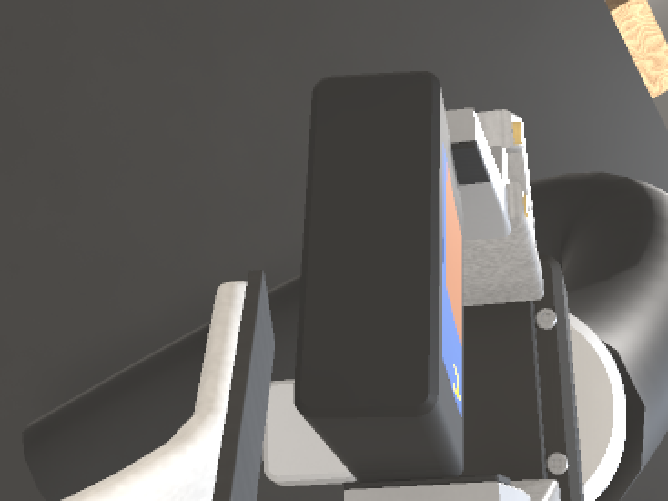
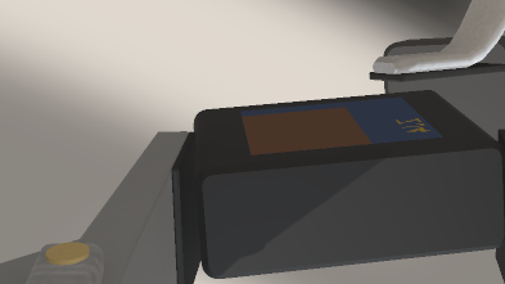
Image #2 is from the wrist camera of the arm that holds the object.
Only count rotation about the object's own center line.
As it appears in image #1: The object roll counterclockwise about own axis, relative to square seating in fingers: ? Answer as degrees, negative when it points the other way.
-3
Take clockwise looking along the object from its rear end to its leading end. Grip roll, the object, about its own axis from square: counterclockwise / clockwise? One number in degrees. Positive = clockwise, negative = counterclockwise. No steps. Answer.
-3
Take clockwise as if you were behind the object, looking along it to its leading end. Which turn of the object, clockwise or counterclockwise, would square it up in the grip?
Clockwise
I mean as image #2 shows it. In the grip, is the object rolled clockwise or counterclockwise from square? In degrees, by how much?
3° counterclockwise
